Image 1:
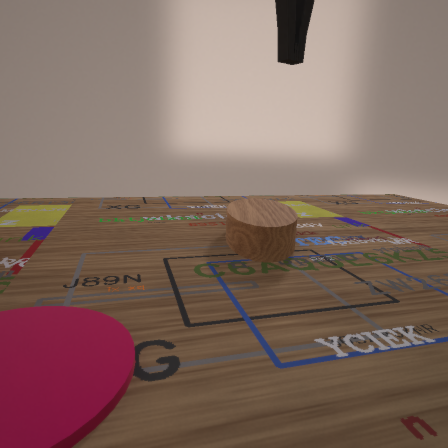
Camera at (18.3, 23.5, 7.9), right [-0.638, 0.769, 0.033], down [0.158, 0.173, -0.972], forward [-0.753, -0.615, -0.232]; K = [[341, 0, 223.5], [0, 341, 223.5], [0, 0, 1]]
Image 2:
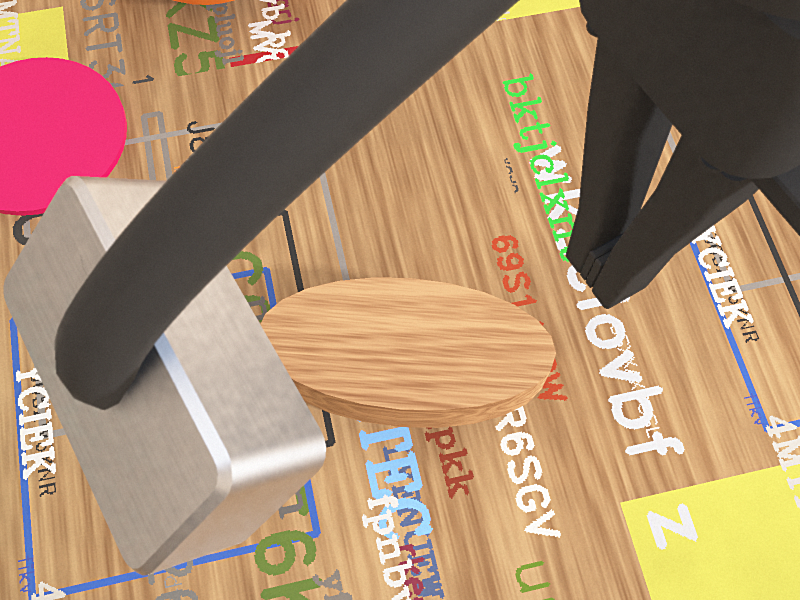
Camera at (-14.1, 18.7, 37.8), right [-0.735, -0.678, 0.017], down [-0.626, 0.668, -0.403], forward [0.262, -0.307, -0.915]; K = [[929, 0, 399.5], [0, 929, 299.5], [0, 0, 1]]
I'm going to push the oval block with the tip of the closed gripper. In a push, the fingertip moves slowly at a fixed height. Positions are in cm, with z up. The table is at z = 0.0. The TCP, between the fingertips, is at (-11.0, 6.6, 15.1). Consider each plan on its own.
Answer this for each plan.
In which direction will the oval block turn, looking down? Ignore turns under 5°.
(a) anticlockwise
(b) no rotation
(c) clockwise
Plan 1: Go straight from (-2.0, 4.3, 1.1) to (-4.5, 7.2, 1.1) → b
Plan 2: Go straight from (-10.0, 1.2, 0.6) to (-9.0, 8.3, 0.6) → c
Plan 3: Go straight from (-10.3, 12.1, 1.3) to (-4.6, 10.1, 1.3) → c
